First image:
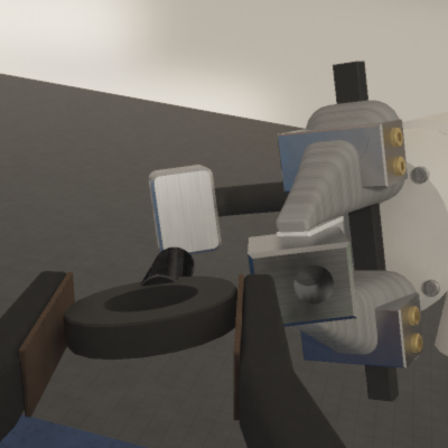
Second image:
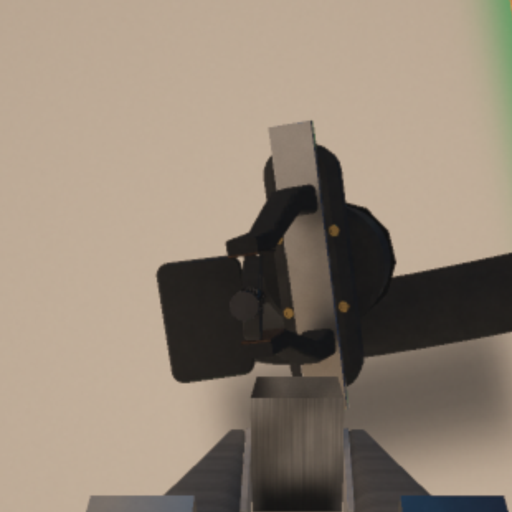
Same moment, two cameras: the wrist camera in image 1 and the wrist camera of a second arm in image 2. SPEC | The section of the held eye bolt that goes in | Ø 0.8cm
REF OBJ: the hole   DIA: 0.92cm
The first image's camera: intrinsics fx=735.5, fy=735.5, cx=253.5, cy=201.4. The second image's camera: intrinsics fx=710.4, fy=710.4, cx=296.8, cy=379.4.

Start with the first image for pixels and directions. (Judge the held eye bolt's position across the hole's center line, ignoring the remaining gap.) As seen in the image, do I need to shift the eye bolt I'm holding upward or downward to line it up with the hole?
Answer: downward

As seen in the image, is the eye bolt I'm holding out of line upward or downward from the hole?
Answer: upward

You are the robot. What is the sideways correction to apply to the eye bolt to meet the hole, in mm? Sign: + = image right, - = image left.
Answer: +29.0 mm
